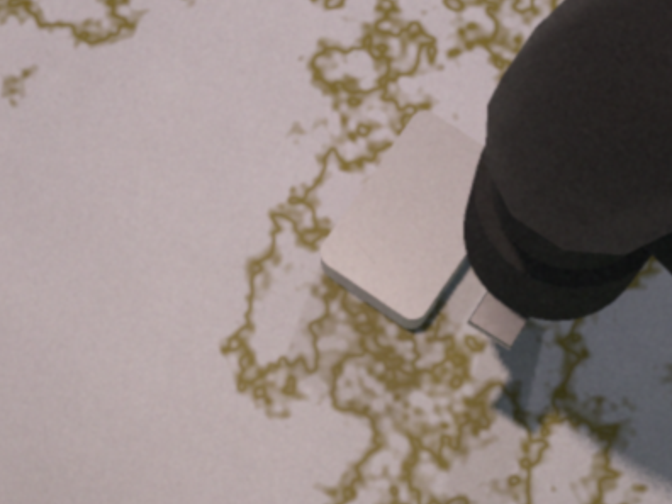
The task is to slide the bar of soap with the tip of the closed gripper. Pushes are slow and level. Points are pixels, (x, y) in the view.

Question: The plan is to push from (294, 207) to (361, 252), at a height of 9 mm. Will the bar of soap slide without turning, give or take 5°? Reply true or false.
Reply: false
